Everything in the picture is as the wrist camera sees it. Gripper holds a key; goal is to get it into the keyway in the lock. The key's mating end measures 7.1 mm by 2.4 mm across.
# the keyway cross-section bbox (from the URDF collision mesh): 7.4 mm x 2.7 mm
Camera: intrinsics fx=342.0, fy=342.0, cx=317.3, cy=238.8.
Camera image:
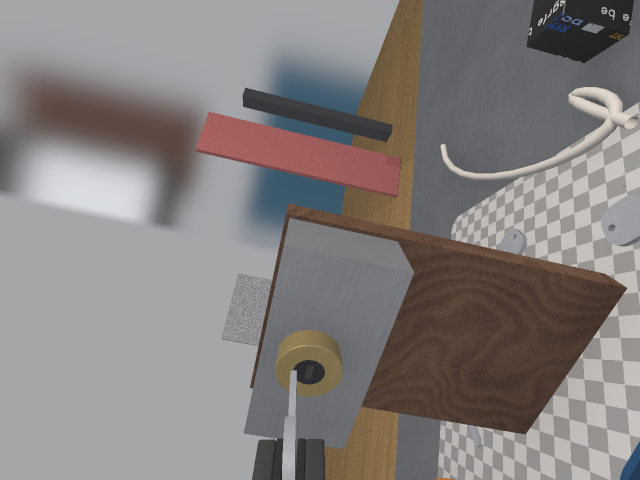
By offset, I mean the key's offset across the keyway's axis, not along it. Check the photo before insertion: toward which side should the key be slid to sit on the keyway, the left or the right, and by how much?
The right, 6 mm
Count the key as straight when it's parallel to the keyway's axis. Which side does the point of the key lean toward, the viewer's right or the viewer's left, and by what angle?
The viewer's left, 2°
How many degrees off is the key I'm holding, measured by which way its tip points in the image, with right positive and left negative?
-2°
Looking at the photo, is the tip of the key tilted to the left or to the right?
To the left.
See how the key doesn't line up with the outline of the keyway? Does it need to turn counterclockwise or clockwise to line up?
clockwise
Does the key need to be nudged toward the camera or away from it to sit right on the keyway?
Away from it
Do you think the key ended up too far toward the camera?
Yes
